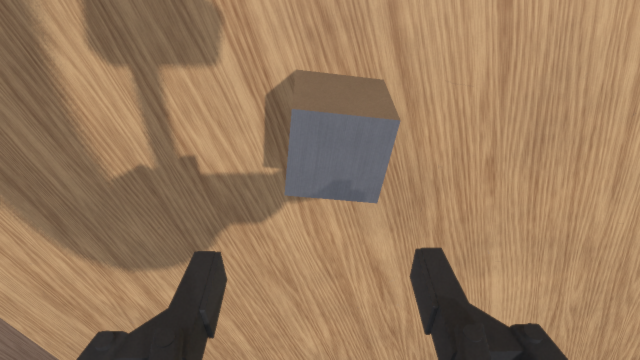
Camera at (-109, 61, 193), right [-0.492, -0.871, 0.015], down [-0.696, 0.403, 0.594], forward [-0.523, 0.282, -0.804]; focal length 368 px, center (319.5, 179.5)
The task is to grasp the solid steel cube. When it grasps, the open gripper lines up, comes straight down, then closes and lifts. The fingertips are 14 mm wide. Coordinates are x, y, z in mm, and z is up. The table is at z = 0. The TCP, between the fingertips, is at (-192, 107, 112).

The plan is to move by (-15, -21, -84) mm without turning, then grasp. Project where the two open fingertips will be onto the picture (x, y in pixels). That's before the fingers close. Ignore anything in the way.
(306, 140) and (425, 139)

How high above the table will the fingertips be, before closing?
28 mm

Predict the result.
A finger hits the solid steel cube on the way in.

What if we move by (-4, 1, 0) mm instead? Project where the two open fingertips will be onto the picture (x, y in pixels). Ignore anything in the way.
(231, 273) and (414, 270)
